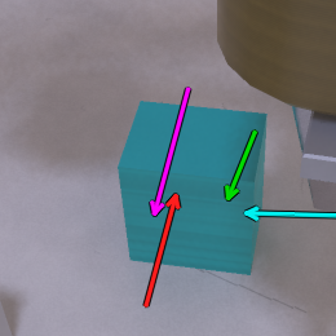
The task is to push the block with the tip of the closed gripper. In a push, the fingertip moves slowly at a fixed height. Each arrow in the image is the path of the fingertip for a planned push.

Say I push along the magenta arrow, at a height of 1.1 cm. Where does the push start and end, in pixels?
From (188, 89) to (154, 213)

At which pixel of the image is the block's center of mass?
(196, 189)

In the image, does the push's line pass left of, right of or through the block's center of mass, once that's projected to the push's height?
Left of it

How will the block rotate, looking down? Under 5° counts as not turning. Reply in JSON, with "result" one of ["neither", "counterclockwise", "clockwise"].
{"result": "counterclockwise"}
